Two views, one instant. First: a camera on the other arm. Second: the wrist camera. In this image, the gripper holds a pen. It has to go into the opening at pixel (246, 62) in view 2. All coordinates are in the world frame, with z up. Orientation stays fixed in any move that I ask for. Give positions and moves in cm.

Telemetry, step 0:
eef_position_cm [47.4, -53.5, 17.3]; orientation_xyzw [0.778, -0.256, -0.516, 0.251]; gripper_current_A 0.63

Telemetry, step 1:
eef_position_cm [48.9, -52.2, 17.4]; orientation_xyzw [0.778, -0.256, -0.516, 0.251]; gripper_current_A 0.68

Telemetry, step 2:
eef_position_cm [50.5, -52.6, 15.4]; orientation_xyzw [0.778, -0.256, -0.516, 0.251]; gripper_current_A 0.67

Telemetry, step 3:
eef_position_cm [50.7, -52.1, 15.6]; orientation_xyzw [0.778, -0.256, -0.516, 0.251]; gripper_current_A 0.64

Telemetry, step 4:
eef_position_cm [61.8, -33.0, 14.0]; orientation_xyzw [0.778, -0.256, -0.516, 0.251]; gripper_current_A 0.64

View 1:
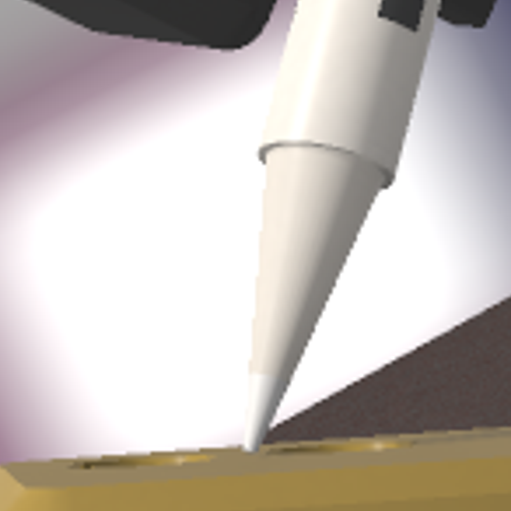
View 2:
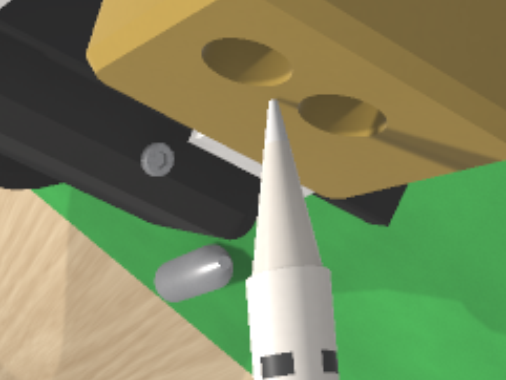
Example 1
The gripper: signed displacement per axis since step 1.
[12.9, 19.2, -3.4]
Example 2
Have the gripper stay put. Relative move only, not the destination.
[0.0, 0.0, 0.0]
